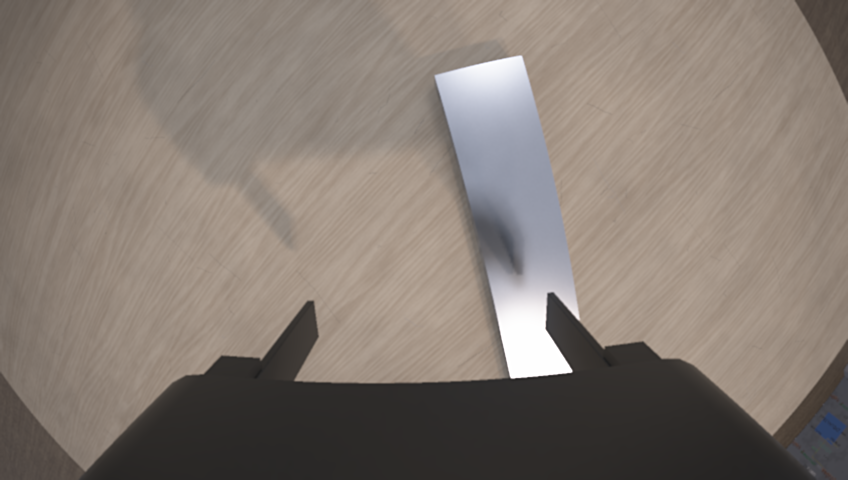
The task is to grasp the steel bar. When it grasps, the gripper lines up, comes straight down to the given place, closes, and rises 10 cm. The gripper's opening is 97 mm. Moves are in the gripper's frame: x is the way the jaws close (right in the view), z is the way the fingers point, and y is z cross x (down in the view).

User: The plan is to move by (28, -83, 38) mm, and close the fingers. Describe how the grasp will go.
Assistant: It swings in the fingers, since they grip too far from its center of mass.
